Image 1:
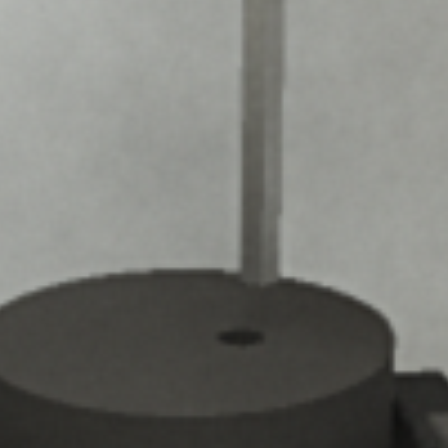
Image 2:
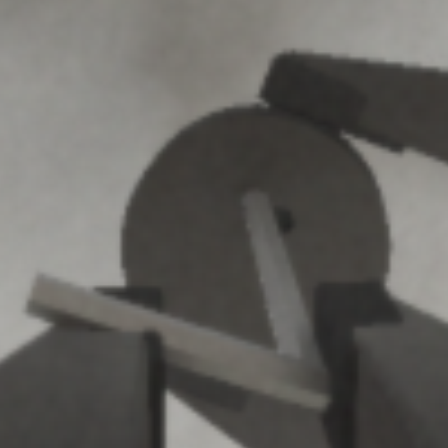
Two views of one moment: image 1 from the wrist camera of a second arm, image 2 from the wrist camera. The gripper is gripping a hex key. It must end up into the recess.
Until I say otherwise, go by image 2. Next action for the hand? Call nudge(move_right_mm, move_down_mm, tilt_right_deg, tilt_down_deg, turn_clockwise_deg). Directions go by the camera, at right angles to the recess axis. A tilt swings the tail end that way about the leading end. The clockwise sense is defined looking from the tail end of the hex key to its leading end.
nudge(3.4, 3.8, -6, -3, 1)
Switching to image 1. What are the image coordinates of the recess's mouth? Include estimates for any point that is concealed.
[240, 337]
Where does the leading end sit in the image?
[259, 279]
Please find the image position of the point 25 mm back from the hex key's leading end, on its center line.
[262, 44]
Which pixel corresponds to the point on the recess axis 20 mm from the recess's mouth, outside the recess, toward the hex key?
[241, 143]
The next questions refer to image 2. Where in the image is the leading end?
[254, 202]
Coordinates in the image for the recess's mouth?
[278, 221]
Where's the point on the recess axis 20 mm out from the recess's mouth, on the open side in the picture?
[274, 247]
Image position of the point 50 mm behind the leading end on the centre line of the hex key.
[281, 293]
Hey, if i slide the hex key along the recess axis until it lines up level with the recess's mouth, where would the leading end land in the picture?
[255, 197]
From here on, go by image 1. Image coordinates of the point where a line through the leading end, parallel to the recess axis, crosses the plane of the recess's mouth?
[258, 321]
